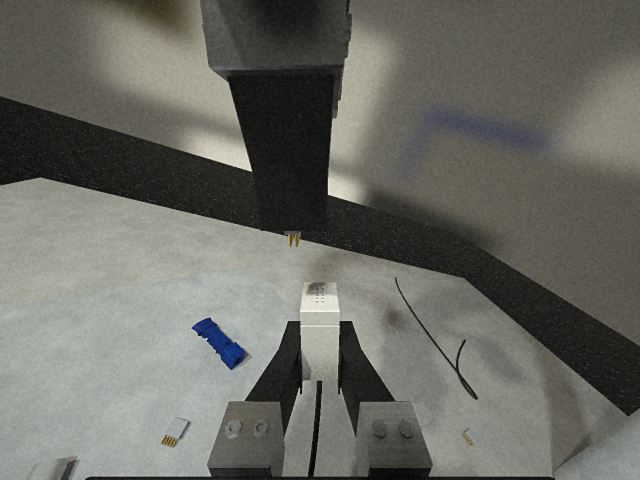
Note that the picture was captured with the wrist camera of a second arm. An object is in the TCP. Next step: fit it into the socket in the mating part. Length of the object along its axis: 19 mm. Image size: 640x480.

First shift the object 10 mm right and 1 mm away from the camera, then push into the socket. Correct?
Not yet. Tilt the object's back end 8 degrees away from the camera, pivoting on its tip. Twist it 2 degrees counterclockwise, as seen from its back end. Then make that move, and push it straight in.
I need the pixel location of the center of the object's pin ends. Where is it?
[295, 240]
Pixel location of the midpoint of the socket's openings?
[320, 294]
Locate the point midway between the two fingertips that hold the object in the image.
[299, 219]
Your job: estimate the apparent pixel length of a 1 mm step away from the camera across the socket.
1.2
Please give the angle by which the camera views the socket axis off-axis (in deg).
57 degrees
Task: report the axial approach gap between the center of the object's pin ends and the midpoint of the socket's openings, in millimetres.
27 mm
